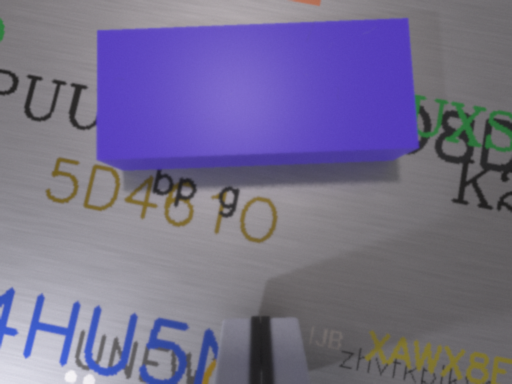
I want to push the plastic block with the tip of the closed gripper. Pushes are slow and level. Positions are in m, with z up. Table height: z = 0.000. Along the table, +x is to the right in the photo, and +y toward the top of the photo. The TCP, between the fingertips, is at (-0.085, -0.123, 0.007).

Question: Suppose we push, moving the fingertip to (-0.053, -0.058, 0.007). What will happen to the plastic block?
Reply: It slides, and turns counterclockwise by about 25° (seen from above).
